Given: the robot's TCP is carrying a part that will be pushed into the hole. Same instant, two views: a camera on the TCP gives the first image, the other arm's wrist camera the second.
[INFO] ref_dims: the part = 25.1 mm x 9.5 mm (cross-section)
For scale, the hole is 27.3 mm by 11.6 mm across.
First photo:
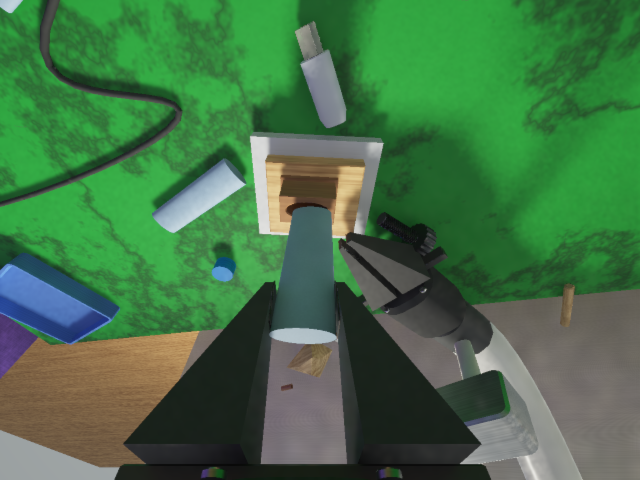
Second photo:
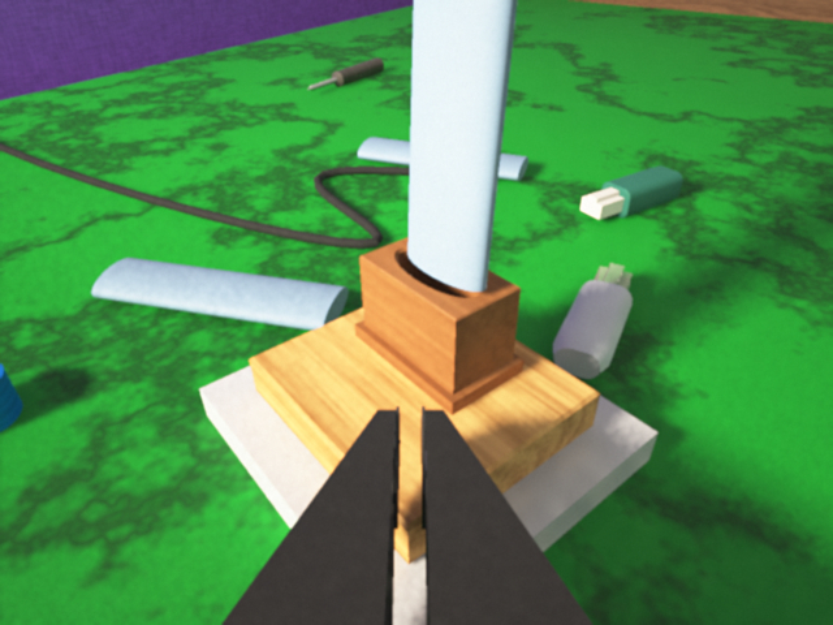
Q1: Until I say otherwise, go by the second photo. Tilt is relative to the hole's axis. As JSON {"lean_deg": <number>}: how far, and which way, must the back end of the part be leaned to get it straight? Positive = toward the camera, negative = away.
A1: {"lean_deg": 2}

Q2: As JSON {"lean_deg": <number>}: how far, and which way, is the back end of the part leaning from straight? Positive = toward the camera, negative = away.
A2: {"lean_deg": -2}

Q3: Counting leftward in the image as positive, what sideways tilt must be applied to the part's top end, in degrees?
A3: 2°

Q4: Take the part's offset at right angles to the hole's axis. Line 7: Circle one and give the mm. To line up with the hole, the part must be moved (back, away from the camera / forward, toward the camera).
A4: Back, away from the camera, 2.5 mm

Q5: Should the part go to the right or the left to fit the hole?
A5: It should go to the left.
